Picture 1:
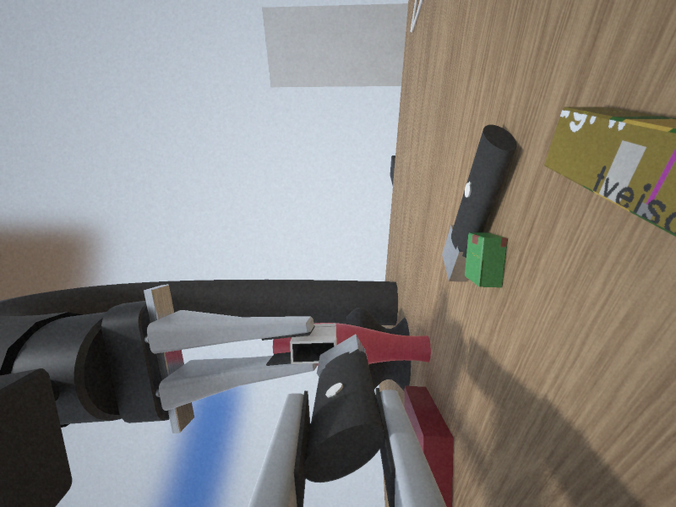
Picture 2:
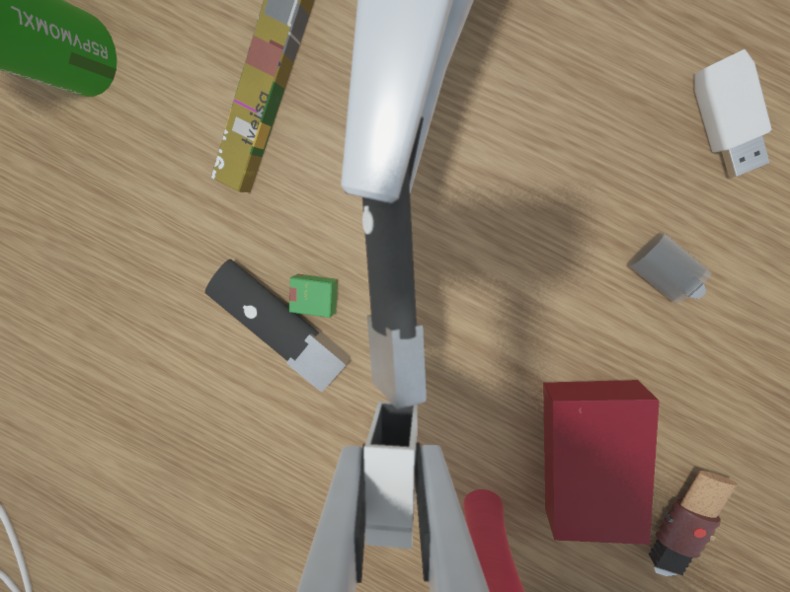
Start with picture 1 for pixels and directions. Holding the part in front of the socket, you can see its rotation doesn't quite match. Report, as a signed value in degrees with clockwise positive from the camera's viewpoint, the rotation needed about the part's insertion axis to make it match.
+29 degrees
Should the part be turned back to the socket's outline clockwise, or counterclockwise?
clockwise
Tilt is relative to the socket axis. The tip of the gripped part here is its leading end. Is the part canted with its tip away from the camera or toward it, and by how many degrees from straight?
Tip away from the camera, 4°
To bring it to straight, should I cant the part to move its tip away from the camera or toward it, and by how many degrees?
Tip toward the camera, 4°
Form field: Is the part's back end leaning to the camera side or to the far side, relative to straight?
The back end leans 4° to the camera side.
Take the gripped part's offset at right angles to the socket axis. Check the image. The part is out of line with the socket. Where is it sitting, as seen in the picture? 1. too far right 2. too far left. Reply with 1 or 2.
1
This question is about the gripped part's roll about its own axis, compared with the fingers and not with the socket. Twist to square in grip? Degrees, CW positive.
+29°
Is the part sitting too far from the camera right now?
No
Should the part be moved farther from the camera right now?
Yes
